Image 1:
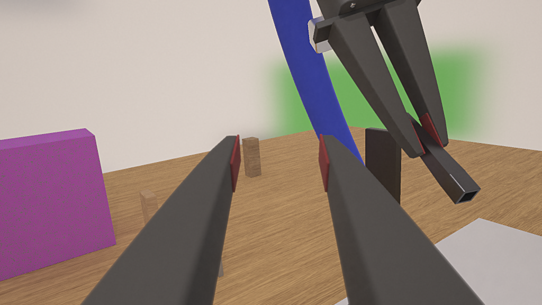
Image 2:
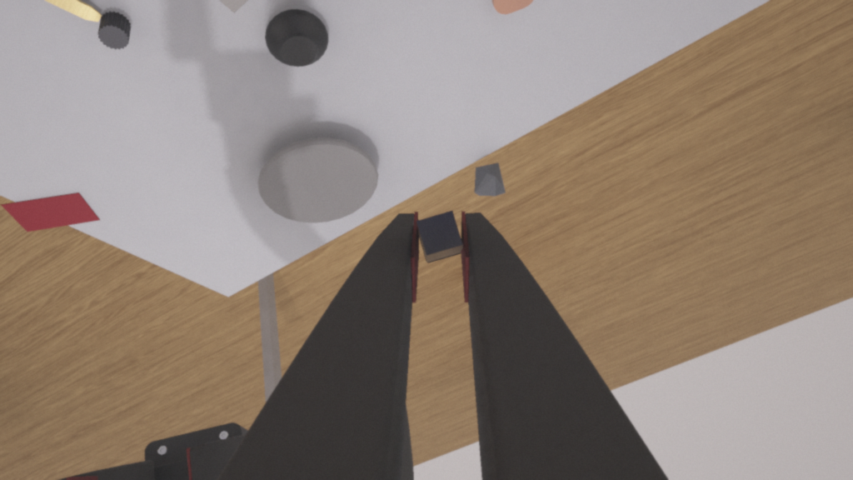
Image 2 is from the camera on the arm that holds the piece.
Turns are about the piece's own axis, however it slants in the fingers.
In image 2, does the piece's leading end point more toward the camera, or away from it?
away
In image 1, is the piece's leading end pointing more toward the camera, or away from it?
toward
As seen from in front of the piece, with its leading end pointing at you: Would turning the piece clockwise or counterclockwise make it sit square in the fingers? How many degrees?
counterclockwise, 16°
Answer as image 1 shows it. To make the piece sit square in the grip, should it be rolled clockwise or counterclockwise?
counterclockwise
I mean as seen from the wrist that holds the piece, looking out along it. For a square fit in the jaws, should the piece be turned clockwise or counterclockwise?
clockwise
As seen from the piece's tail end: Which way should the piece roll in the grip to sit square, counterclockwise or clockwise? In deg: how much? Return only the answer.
clockwise, 16°
